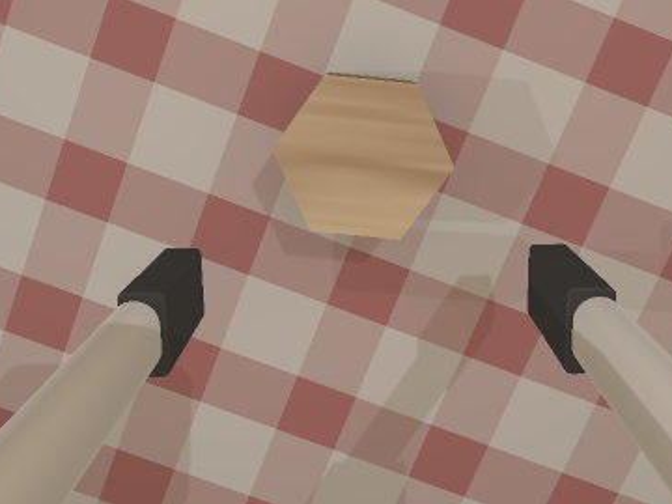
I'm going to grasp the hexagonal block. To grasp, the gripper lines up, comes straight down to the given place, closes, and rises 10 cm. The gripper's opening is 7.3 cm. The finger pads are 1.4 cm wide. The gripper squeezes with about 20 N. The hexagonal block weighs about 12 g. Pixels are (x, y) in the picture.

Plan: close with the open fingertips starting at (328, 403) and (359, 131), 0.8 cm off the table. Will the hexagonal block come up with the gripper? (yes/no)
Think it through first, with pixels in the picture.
Way in: a finger hits the hexagonal block at (397, 107).
Answer: no
